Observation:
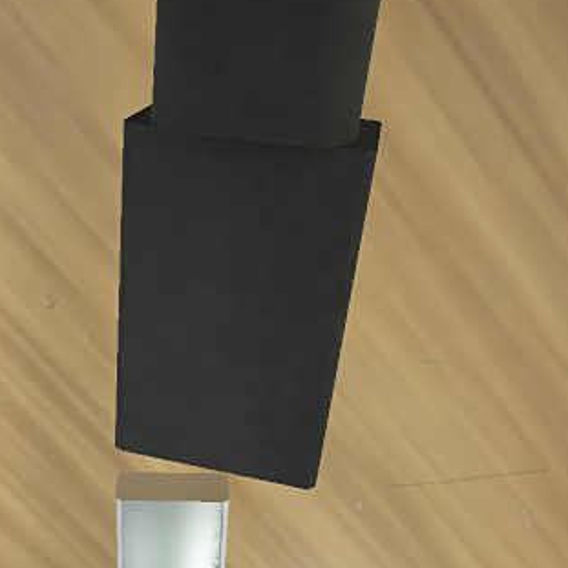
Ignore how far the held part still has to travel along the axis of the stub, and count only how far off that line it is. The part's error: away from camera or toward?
Toward the camera.

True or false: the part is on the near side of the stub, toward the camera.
True

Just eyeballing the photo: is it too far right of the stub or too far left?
It's too far right.

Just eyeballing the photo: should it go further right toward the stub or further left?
It should go further left.

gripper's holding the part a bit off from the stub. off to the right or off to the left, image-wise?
to the right

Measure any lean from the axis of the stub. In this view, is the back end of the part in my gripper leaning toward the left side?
No

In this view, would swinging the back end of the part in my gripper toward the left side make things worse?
No

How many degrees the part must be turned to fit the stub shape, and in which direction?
14.7° counterclockwise
